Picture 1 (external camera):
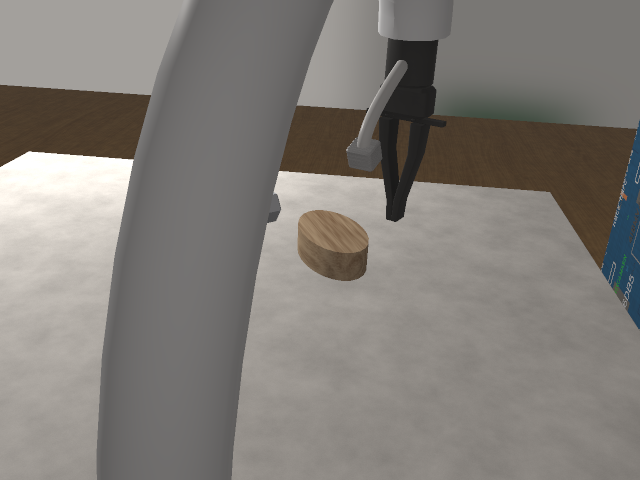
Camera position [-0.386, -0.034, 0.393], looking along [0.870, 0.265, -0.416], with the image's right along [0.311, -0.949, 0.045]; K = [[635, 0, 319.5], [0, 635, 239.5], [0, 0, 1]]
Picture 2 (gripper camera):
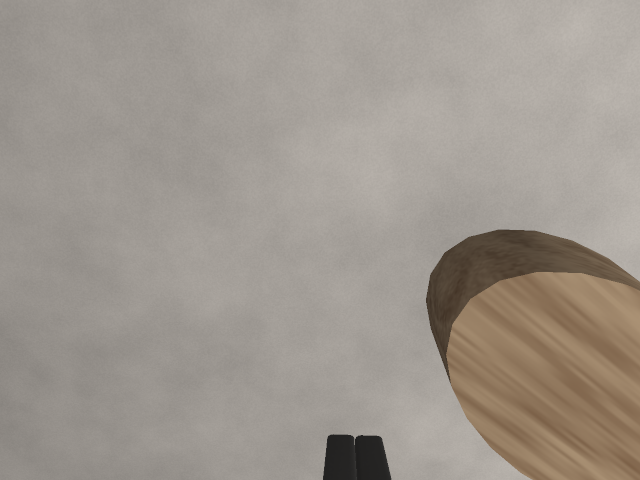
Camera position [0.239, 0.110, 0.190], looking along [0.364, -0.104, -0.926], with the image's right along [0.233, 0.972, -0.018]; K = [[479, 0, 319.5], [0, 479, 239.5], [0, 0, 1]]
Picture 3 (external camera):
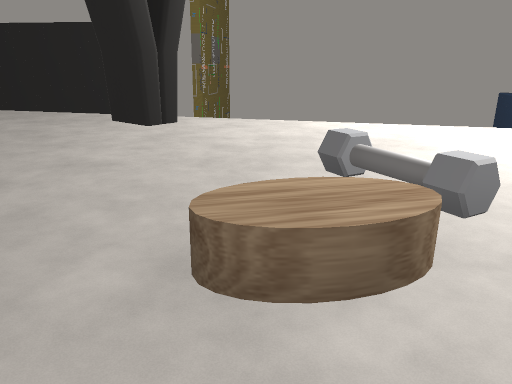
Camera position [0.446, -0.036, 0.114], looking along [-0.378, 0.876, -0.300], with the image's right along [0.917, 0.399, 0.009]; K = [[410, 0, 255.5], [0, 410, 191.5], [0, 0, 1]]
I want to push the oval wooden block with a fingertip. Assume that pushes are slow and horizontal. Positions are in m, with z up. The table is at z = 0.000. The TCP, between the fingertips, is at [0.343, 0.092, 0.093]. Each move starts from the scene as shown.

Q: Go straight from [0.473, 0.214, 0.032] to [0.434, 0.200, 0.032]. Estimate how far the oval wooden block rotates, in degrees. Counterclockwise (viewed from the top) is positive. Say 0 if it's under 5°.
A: 0

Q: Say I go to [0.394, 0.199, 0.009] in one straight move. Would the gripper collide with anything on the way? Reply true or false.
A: true
